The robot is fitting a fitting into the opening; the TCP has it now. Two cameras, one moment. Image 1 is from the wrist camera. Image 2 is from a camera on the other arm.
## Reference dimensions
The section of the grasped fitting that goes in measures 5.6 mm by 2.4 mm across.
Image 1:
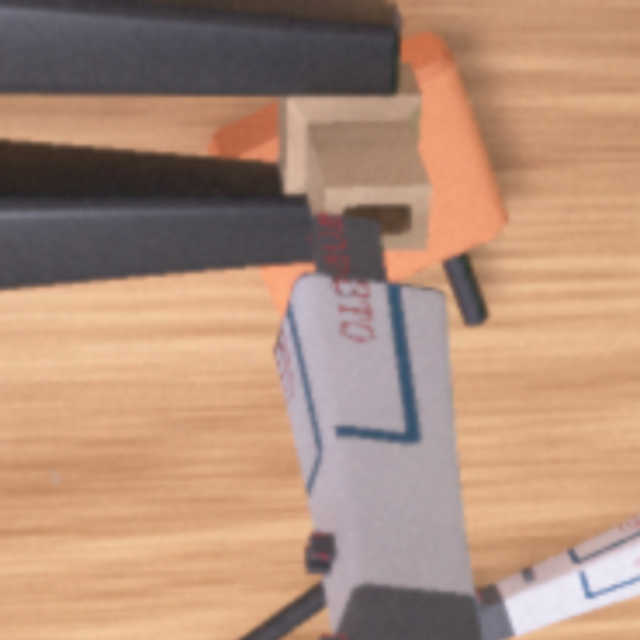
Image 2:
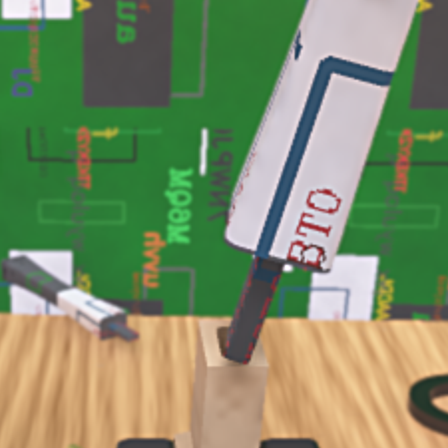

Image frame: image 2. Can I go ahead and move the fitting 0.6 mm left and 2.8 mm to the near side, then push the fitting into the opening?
Not yet. That move goes the wrong way. Swing the fitting's rear end 12 degrees left, pivoting on its tip. Turn it 11 degrees counterclockwise, as seen from its rear end. Shift the fitting 0.6 mm left and 2.8 mm to the far side. Then guide it straight in.
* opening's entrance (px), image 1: (377, 219)
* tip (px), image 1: (344, 227)
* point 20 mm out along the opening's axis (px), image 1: (414, 337)
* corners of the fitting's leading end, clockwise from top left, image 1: (315, 210), (380, 220), (372, 244), (308, 234)
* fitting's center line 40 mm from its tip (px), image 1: (398, 588)
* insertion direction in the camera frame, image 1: [-0.09, -0.67, 0.74]
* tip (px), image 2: (237, 347)
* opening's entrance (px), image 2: (232, 342)
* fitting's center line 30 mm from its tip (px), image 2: (349, 35)
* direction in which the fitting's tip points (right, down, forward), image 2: [-0.21, 0.82, 0.53]
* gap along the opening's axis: 1.1 mm
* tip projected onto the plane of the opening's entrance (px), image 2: (236, 357)
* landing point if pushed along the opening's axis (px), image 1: (342, 221)
